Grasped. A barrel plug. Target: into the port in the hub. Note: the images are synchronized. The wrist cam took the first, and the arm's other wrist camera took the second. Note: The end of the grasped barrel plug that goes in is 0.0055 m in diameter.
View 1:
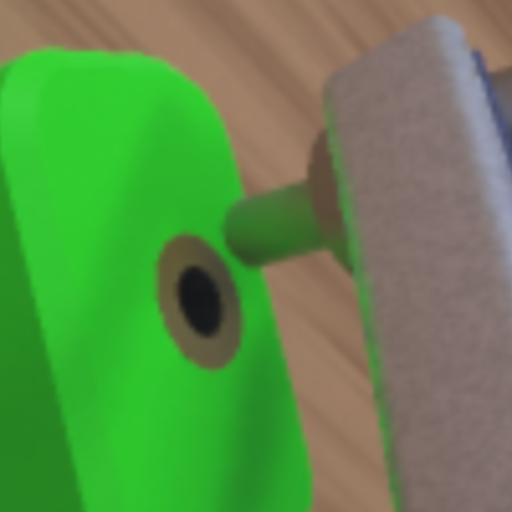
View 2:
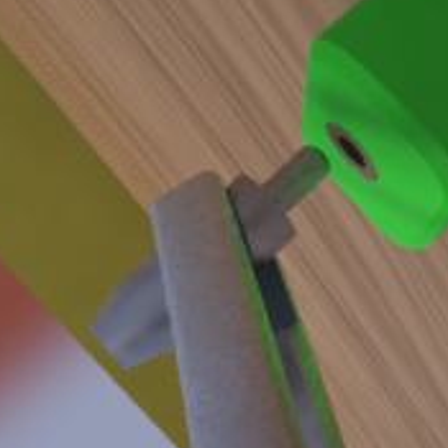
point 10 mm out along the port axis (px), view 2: [301, 197]
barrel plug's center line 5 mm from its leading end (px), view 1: [290, 221]

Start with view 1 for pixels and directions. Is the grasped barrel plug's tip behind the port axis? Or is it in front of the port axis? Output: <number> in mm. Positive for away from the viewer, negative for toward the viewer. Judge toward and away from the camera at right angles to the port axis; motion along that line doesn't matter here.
3.8

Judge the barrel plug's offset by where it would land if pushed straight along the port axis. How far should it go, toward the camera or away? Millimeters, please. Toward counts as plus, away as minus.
+3.8 mm
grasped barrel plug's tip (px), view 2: [320, 155]
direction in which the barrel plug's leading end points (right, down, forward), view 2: [0.75, -0.66, -0.03]
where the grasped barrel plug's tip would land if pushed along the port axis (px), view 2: [333, 144]
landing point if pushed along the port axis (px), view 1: [211, 246]

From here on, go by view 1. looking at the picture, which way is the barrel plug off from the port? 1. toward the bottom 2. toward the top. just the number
2
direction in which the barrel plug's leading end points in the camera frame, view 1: [-0.72, 0.26, 0.64]
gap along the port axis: 2.7 mm
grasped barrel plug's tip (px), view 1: [238, 236]
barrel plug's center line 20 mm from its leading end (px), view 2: [222, 246]
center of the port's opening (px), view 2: [352, 151]
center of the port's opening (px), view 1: [200, 301]
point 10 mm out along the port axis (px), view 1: [307, 268]

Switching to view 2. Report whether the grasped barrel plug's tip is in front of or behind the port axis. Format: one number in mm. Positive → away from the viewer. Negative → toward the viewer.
4.8
